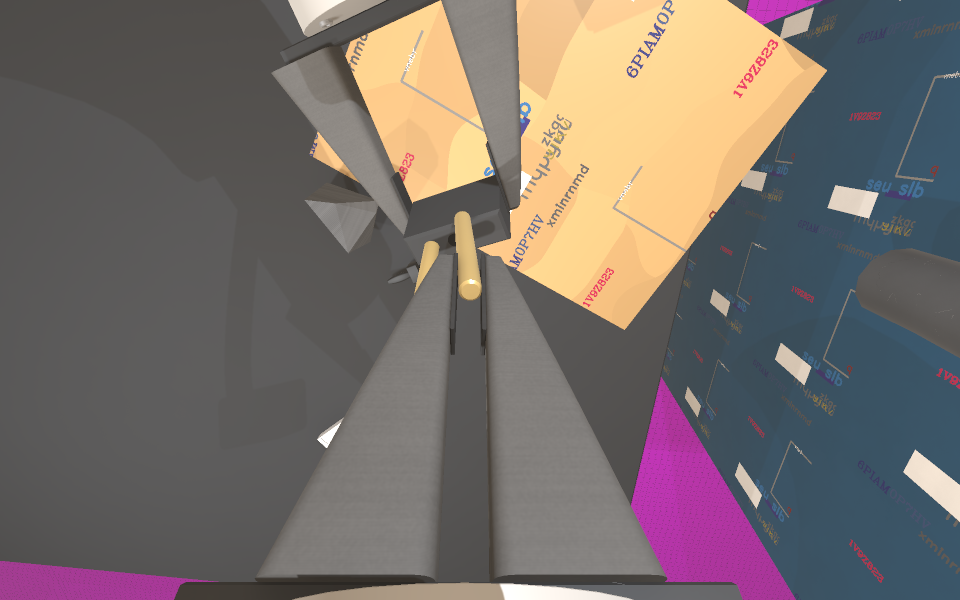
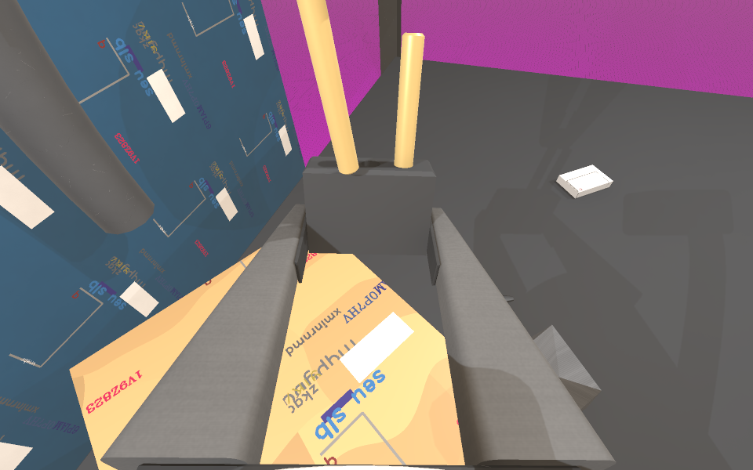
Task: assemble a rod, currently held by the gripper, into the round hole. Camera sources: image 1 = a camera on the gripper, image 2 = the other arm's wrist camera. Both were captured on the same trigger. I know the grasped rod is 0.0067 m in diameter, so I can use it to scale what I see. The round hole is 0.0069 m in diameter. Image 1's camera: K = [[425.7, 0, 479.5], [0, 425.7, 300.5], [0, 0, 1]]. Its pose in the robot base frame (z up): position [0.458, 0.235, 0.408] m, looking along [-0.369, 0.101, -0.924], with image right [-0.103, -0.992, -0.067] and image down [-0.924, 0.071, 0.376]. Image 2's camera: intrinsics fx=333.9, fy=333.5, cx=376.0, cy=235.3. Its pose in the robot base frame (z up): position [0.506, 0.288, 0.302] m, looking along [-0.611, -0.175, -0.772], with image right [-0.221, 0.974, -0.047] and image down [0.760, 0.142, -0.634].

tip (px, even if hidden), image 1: (462, 218)
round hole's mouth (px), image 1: (455, 240)
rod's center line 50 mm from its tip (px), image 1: (467, 267)
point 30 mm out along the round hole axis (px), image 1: (450, 284)
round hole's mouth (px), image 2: (370, 163)
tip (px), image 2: (349, 170)
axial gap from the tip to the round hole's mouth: 0.8 mm
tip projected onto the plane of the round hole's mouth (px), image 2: (349, 172)
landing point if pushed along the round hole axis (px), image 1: (462, 217)
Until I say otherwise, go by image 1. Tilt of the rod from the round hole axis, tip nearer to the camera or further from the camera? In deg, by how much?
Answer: further, 15°
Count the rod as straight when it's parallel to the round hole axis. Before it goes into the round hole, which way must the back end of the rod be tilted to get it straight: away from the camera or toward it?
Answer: The back end must be tilted 15° away from the camera.
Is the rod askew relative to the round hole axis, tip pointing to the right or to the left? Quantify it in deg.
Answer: left, 4°
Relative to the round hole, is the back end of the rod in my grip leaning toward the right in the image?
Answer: Yes
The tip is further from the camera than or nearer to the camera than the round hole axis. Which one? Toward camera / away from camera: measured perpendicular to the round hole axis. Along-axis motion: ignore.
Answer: nearer
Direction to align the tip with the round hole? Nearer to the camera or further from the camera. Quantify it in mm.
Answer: further, 11.8 mm
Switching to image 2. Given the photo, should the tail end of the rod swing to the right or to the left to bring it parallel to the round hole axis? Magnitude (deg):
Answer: right, 10°
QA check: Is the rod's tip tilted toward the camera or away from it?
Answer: The tip is tilted 11° away from the camera.
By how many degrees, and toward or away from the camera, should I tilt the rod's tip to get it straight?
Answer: 11 degrees, toward the camera.
